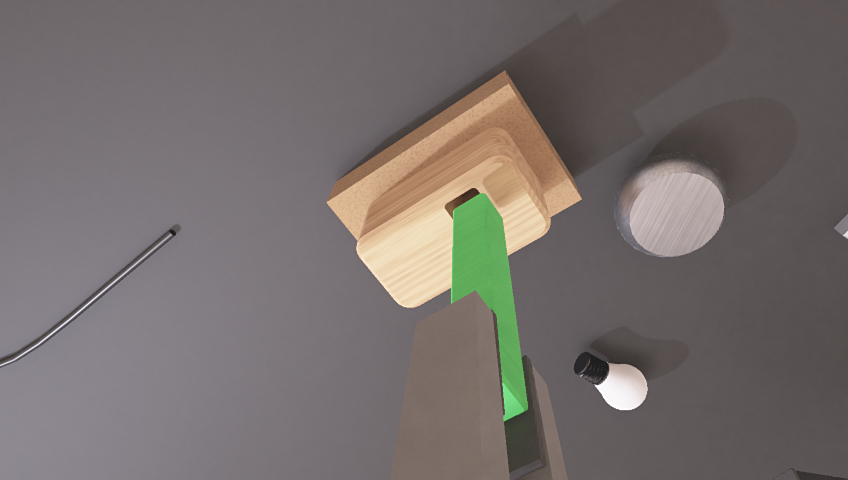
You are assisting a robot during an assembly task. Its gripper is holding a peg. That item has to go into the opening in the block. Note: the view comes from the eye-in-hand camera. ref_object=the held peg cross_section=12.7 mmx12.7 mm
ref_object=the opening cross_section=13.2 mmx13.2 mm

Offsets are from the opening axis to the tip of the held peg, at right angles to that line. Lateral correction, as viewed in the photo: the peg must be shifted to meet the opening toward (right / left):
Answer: Left
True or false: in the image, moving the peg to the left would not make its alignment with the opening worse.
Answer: True
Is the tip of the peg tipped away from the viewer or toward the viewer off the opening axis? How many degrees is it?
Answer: 0°
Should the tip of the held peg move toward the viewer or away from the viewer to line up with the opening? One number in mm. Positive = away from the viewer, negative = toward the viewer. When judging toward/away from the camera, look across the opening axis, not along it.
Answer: 1.6
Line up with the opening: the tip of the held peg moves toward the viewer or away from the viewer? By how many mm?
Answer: Away, 1.6 mm
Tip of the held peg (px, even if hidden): (477, 214)
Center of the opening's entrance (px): (469, 210)
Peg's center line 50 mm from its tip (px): (482, 294)
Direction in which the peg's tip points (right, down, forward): [0.04, -0.45, 0.89]
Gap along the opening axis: 7.0 mm
